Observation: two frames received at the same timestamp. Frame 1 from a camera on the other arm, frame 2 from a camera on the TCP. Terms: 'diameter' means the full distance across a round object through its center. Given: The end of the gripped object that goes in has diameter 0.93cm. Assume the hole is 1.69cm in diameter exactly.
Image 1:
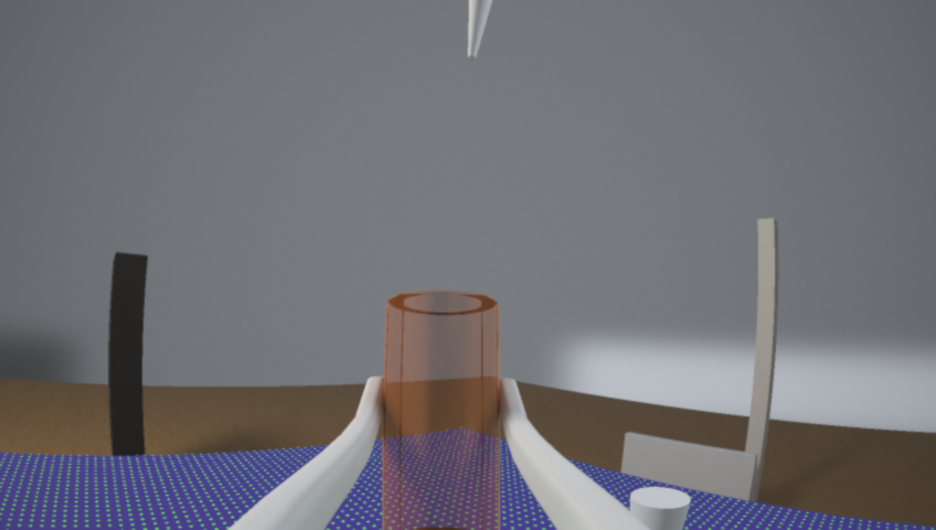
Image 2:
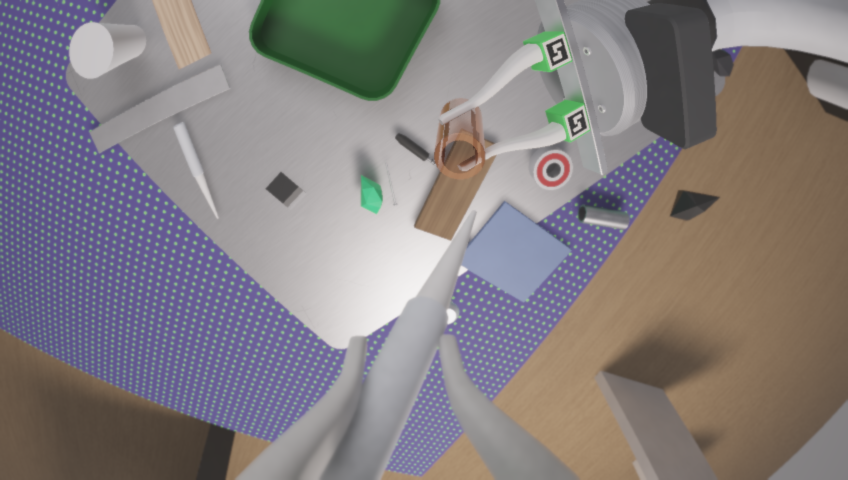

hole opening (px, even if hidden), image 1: (442, 303)
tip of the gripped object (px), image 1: (471, 58)
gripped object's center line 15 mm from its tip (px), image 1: (476, 27)
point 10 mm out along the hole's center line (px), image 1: (443, 259)
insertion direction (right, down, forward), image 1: [0.00, 0.96, -0.30]
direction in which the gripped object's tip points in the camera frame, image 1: [-0.09, 0.86, -0.50]
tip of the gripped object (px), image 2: (474, 212)
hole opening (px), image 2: (459, 157)
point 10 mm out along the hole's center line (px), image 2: (459, 166)
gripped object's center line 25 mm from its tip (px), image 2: (453, 256)
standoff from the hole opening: 59.8 mm
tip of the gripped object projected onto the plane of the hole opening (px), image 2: (472, 140)
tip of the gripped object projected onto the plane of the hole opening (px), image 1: (472, 294)
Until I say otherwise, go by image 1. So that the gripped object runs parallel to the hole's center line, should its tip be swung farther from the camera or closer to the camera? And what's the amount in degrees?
13 deg farther
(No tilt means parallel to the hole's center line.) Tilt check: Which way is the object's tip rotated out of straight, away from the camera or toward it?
The tip is rotated 13° toward the camera.
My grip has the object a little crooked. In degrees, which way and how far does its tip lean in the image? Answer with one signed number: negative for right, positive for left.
5°
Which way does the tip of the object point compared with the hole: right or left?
Left
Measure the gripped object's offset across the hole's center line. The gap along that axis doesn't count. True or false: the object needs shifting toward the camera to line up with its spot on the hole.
False
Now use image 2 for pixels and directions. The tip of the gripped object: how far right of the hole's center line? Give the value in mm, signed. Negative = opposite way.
5.8
